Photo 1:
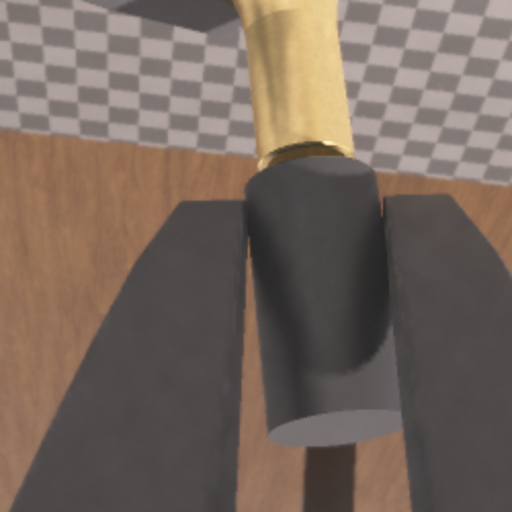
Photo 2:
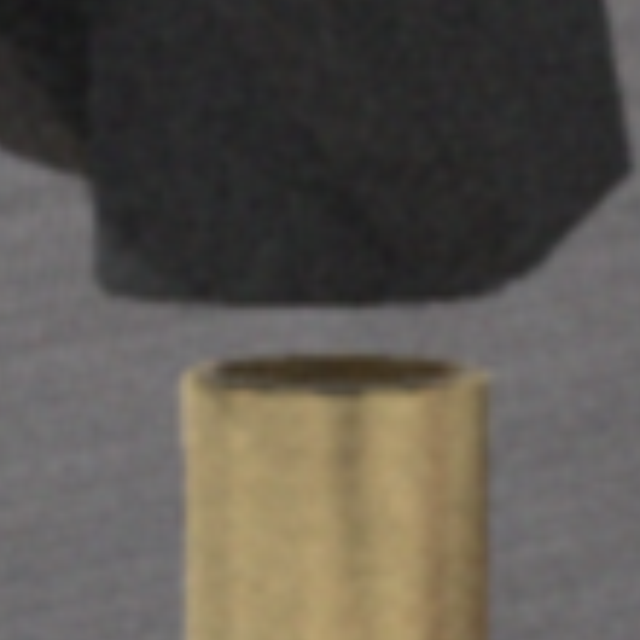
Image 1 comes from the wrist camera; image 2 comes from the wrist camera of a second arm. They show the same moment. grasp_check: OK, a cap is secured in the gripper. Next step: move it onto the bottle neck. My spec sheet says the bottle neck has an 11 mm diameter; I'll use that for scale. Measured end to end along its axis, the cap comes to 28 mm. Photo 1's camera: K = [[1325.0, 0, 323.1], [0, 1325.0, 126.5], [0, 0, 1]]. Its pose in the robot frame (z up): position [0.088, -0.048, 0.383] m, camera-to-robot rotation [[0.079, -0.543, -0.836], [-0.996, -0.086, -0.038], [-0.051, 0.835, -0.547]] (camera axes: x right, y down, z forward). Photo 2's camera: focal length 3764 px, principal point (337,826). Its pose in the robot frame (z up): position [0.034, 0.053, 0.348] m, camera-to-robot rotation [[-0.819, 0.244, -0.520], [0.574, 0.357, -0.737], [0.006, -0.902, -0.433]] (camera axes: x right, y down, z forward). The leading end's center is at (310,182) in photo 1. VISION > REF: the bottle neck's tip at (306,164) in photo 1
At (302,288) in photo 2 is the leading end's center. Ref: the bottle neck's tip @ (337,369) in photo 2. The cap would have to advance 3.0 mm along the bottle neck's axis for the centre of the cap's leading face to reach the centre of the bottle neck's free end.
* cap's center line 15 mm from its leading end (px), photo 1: (325,311)
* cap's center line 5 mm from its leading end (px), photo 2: (302,144)
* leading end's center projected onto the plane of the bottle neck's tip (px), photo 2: (302,372)
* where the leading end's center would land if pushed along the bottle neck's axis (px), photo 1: (307,158)
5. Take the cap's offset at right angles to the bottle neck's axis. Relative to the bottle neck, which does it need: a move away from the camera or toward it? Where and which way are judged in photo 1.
away
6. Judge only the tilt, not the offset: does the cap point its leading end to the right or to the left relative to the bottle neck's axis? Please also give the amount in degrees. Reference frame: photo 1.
0.0°
